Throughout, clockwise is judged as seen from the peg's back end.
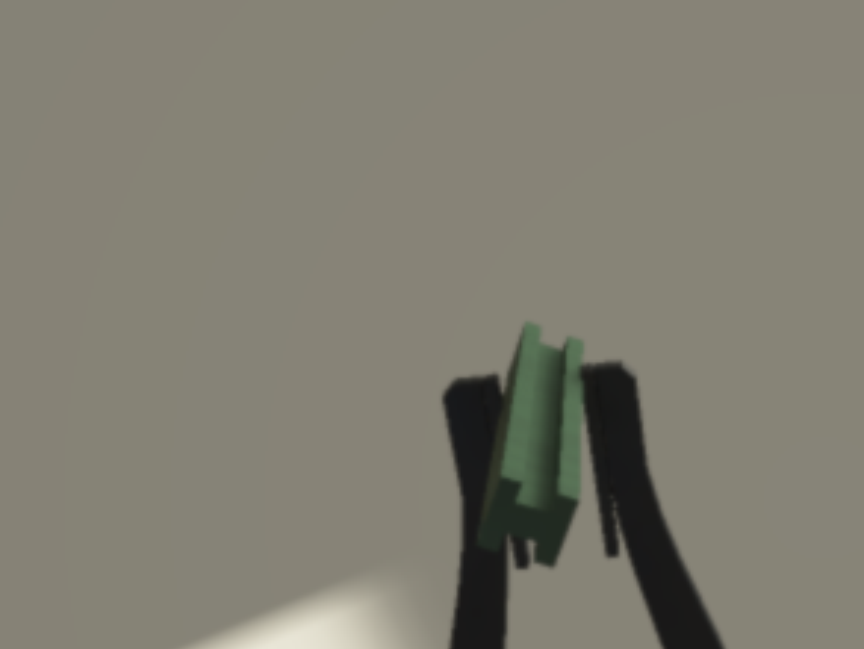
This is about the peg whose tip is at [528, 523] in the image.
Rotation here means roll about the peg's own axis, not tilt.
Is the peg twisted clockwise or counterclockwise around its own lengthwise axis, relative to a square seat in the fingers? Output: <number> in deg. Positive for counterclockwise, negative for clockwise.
27
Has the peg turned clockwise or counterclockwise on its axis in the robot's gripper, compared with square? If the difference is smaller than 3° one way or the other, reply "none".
counterclockwise
